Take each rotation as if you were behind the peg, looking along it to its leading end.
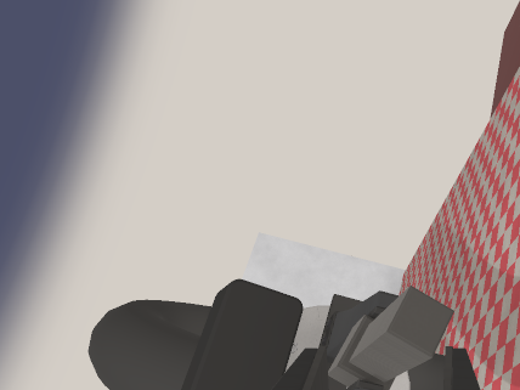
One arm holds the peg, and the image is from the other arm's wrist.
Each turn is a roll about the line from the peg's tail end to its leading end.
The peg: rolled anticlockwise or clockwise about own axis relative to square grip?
anticlockwise
